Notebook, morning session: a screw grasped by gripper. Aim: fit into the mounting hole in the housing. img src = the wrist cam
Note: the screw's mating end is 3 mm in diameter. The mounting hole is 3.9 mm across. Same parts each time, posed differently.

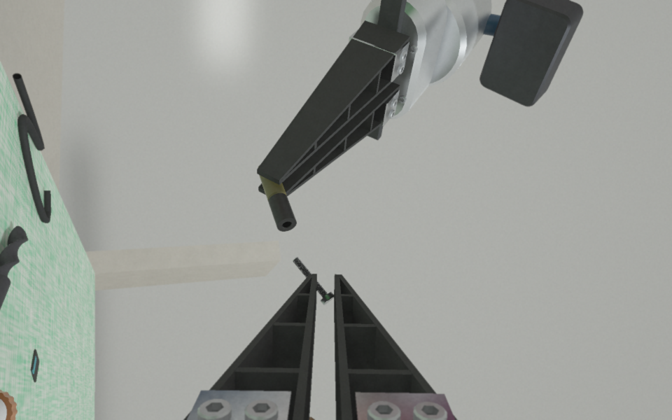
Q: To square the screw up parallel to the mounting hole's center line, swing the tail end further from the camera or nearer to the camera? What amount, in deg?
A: nearer, 20°
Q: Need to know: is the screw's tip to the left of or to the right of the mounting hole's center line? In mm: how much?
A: left, 1.6 mm
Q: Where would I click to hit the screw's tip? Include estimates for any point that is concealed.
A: (295, 259)
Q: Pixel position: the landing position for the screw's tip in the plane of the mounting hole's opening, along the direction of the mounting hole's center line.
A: (284, 228)

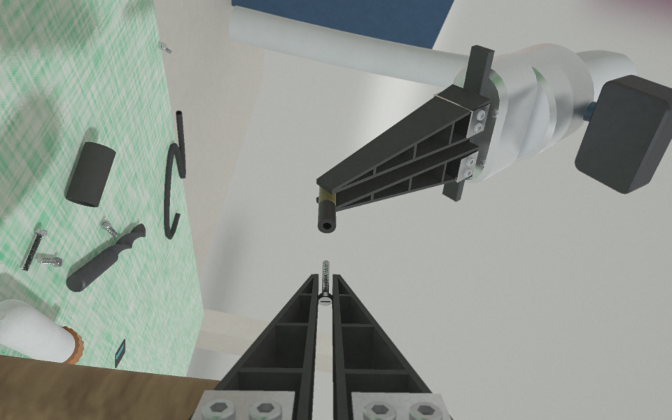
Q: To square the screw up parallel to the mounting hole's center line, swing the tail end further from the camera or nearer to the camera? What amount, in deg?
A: 0°
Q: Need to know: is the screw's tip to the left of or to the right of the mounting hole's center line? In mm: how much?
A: 0.0 mm
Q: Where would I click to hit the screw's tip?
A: (326, 262)
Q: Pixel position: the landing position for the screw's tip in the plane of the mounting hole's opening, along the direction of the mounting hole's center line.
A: (326, 226)

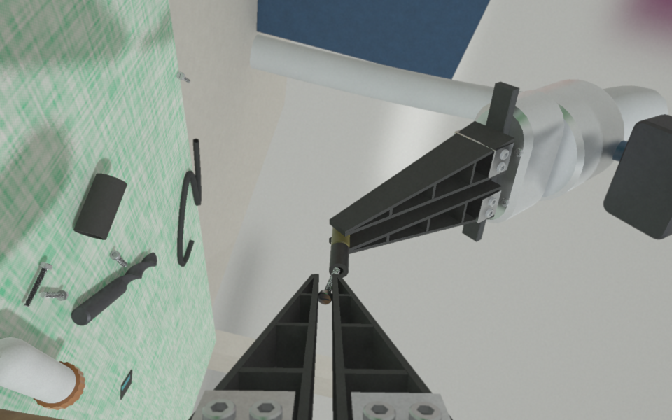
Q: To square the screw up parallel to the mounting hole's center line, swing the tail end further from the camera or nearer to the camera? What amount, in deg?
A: further, 10°
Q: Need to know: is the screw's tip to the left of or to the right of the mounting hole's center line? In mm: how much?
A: left, 0.9 mm
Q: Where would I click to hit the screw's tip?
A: (336, 270)
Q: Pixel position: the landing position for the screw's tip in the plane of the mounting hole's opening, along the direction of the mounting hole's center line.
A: (337, 263)

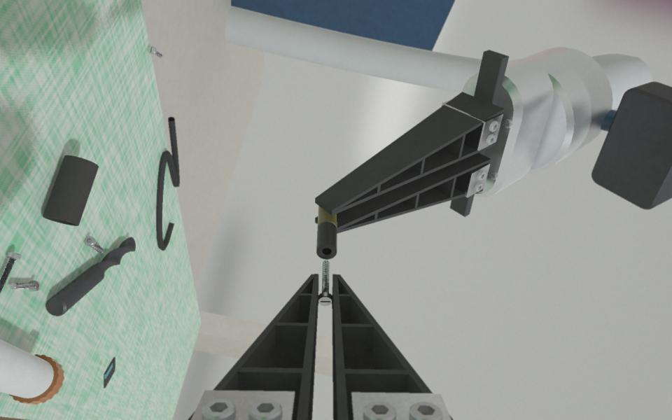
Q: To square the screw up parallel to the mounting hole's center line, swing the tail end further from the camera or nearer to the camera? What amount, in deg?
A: 0°
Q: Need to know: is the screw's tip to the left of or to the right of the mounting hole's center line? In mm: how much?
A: left, 0.2 mm
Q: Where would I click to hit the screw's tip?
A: (326, 262)
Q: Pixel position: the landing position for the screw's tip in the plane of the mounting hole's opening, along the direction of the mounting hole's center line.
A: (326, 260)

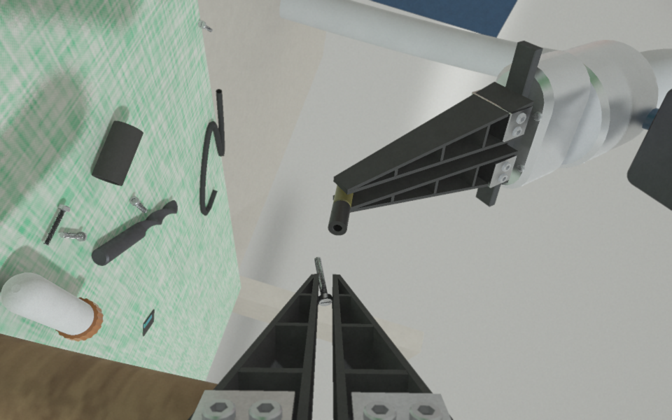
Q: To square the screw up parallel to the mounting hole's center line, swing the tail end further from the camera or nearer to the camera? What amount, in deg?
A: nearer, 3°
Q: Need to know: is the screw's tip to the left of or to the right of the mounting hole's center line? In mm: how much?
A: left, 5.7 mm
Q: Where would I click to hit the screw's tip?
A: (317, 258)
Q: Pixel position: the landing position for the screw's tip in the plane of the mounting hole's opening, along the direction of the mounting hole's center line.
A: (323, 230)

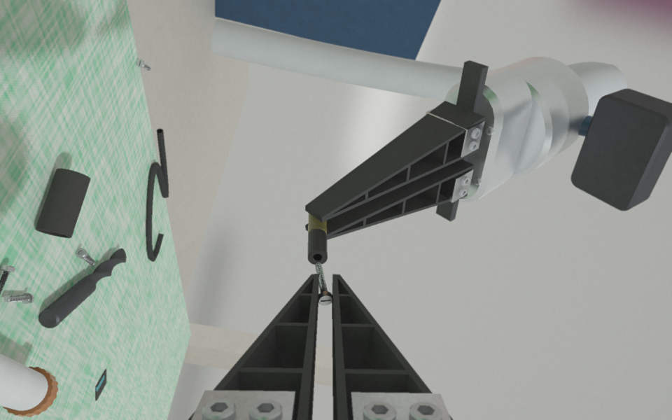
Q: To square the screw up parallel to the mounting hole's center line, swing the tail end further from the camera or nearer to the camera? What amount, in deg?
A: further, 4°
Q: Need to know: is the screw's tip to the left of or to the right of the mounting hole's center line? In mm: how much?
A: right, 0.4 mm
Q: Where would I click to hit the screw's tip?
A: (318, 265)
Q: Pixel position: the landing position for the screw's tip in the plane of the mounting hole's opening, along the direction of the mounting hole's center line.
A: (318, 257)
